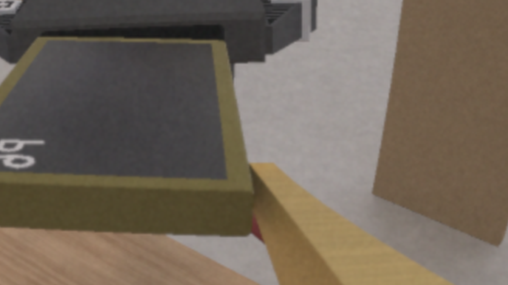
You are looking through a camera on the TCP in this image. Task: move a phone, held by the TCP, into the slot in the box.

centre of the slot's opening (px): (132, 42)
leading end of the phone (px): (130, 52)
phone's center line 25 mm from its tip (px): (124, 72)
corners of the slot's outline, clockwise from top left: (39, 31), (224, 24), (224, 54), (42, 60)
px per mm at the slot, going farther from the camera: 2.6
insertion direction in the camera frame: [0.09, -0.40, 0.91]
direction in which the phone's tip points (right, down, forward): [0.11, -0.35, 0.93]
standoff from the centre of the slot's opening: 13.5 mm
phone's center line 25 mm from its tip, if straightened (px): (125, 76)
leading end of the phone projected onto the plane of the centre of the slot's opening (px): (132, 41)
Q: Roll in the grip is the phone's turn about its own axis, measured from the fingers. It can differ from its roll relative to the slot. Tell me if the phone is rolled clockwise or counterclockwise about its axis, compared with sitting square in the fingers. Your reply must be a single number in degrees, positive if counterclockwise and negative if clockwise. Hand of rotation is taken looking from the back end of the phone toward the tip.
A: 0
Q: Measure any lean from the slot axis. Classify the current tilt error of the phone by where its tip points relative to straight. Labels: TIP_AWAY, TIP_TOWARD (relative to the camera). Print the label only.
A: TIP_AWAY
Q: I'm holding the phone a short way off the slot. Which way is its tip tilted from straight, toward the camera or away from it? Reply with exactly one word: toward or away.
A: away
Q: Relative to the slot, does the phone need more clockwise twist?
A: No.
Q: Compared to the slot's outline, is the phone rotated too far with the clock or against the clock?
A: with
